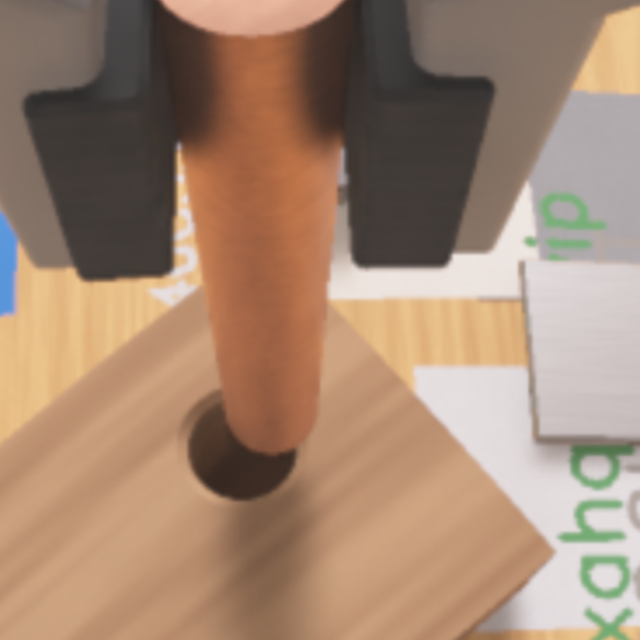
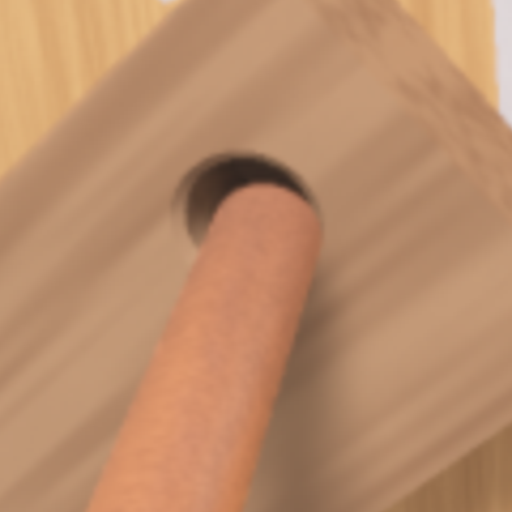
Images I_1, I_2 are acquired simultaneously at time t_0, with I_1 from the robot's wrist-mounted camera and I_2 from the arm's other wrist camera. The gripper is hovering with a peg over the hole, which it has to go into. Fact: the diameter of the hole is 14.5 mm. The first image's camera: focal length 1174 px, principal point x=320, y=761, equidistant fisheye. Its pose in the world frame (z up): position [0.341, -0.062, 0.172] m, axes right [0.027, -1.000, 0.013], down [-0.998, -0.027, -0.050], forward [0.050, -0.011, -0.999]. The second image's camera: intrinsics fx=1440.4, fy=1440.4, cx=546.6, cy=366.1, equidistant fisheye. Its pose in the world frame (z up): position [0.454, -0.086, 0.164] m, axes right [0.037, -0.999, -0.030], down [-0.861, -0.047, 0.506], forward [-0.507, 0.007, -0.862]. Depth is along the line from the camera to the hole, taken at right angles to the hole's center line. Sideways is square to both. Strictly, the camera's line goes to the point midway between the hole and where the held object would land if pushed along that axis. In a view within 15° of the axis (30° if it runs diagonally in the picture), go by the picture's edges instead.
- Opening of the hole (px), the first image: x=242, y=444
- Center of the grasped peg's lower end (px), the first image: x=271, y=409
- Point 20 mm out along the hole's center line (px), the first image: x=232, y=390
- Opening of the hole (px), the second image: x=245, y=224
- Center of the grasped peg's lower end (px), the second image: x=267, y=235
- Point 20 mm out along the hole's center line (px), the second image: x=201, y=312
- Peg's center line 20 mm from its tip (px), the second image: x=227, y=340
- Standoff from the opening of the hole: 7 mm
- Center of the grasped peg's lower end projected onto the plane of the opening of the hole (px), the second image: x=281, y=205
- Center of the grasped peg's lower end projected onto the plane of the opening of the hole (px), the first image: x=273, y=428

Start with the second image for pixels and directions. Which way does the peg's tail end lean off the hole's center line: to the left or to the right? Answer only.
Right

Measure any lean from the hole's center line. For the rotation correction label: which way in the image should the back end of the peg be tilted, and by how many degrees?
Left, 2.2°

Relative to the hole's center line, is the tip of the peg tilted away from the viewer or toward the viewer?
Toward

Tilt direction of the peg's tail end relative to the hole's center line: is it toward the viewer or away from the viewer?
Away

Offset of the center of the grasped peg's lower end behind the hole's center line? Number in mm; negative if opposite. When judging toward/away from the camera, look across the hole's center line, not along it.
-4

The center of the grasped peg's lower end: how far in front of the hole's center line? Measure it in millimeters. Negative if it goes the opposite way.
4
